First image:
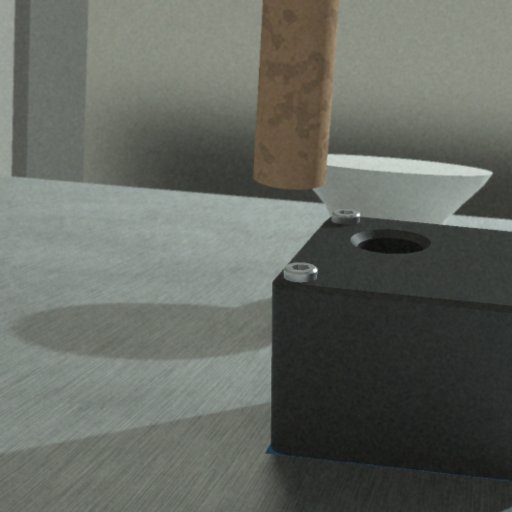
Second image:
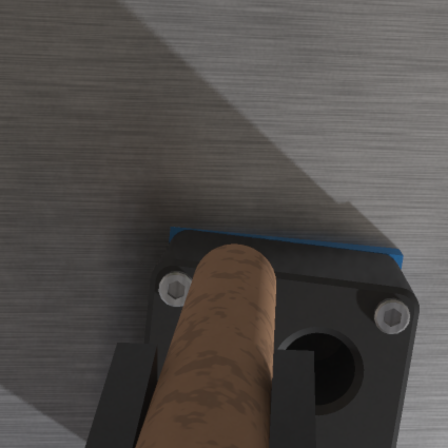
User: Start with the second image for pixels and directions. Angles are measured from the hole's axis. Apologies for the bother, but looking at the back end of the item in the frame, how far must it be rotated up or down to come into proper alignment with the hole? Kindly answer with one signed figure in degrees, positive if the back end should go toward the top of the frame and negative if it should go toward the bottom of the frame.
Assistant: +3°

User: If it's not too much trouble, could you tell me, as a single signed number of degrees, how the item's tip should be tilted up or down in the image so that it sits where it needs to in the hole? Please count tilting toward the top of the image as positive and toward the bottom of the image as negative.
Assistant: -3°

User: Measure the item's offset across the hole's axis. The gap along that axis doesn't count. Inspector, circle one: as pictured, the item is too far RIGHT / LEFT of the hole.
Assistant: Left

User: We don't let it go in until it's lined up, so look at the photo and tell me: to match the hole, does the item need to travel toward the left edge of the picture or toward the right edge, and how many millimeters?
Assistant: Toward the right edge, 15.9 mm

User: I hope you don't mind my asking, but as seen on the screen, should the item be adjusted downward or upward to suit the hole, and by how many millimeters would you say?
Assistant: Downward, 21.0 mm

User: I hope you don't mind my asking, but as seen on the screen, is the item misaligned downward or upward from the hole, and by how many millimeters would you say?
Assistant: Upward, 21.0 mm
